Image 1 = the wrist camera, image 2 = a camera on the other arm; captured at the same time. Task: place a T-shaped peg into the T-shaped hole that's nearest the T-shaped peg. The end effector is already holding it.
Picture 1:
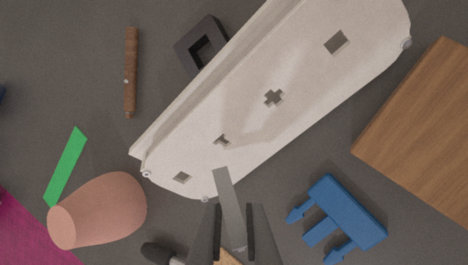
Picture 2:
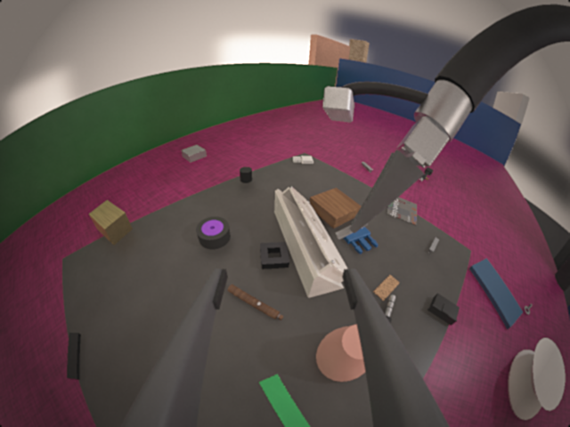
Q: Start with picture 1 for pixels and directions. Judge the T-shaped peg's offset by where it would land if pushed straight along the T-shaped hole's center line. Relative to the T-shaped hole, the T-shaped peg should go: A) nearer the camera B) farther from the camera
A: A

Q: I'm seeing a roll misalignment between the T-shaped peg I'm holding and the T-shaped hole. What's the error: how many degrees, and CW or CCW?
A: 39.7° CW

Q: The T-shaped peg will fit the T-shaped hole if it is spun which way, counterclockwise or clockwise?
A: counterclockwise

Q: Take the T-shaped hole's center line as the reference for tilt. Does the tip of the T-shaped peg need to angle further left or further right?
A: Further right

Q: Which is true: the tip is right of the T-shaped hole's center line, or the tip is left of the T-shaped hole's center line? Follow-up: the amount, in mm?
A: left, 3.4 mm

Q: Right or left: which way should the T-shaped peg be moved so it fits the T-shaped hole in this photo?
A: right

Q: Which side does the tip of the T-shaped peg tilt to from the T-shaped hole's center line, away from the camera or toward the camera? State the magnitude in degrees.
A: toward, 13.8°

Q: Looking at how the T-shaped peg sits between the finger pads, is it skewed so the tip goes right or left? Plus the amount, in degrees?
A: left, 15.6°
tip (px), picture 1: (220, 171)
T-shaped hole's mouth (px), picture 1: (223, 142)
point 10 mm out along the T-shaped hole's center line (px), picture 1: (225, 157)
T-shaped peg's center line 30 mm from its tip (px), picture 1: (238, 237)
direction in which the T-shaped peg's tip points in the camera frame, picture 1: [-0.27, -0.78, 0.56]
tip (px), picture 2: (337, 236)
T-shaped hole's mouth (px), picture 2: (324, 238)
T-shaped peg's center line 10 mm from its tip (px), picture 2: (345, 232)
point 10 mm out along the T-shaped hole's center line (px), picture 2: (331, 233)
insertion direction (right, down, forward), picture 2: [-0.73, 0.62, 0.26]
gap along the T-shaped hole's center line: 12.8 mm
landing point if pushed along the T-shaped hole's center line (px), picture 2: (327, 243)
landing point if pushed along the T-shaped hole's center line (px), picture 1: (217, 151)
